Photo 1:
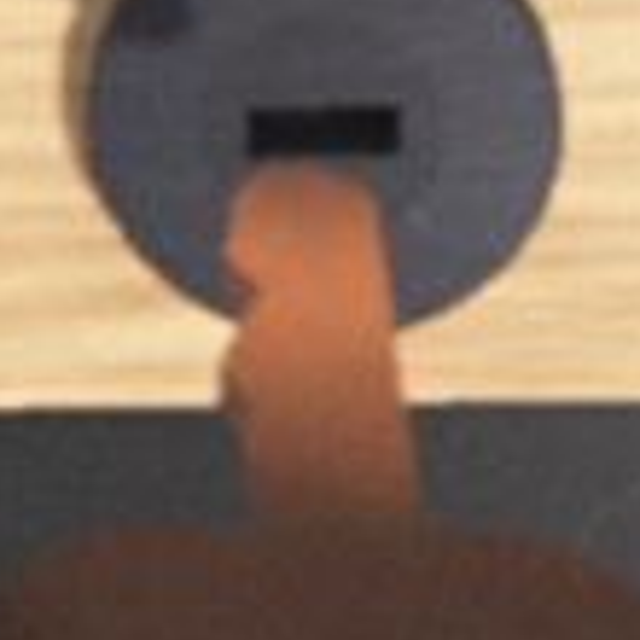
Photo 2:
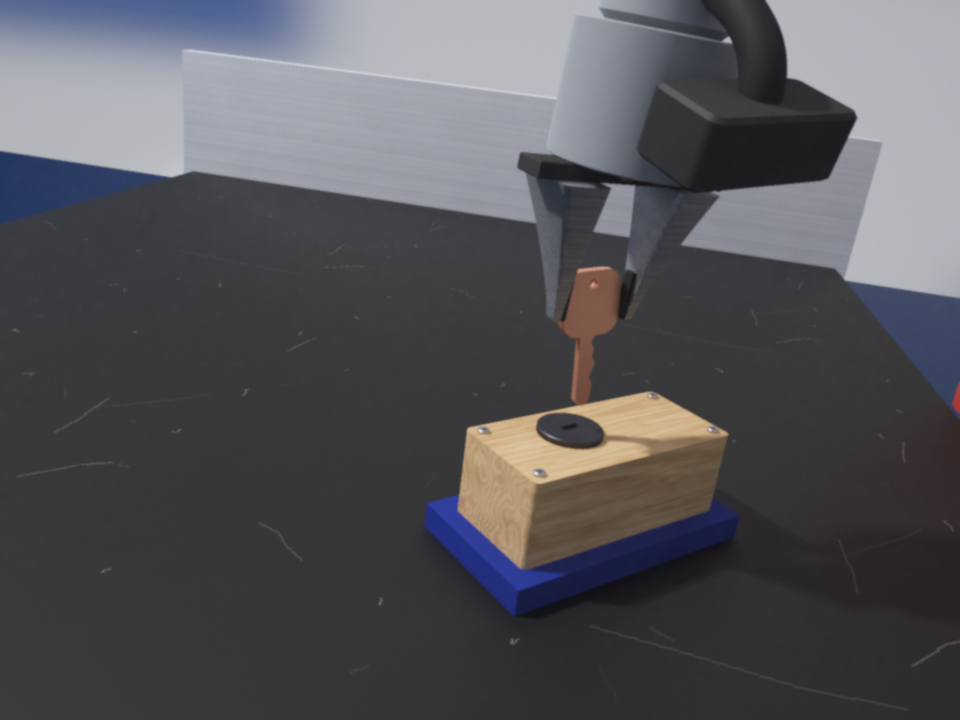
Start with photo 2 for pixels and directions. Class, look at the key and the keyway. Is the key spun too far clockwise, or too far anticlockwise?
clockwise
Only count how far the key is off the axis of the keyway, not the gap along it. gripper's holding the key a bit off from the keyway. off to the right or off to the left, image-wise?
to the right
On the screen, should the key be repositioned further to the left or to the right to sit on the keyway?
It should be repositioned further to the left.
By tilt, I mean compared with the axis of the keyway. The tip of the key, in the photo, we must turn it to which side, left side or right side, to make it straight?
left
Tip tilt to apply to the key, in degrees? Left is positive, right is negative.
+4°
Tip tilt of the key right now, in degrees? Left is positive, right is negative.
-4°
